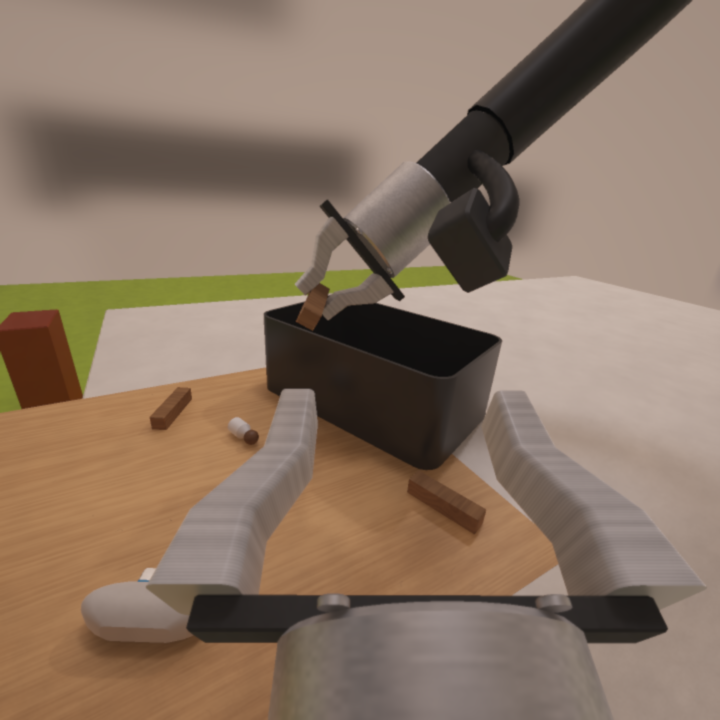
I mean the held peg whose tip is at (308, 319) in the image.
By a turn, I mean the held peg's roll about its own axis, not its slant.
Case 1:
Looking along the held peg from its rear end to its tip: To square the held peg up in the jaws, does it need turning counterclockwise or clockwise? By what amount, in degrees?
19.3° counterclockwise
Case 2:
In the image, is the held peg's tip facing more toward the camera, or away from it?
Toward
